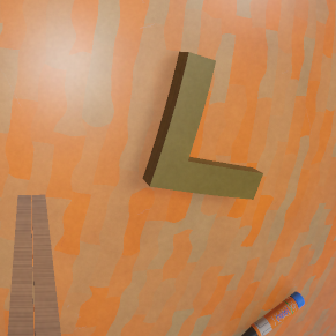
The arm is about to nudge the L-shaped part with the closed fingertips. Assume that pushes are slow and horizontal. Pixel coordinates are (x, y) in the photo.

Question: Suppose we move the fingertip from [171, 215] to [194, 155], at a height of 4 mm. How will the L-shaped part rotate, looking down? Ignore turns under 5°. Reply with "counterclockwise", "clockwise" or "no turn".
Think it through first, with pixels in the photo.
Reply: In the photo, it goes mostly up.
The center of mass is at [199, 149].
The push's line passes through the center of mass.
Pushing up, through the center of mass, slides it with almost no turn.
Answer: no turn
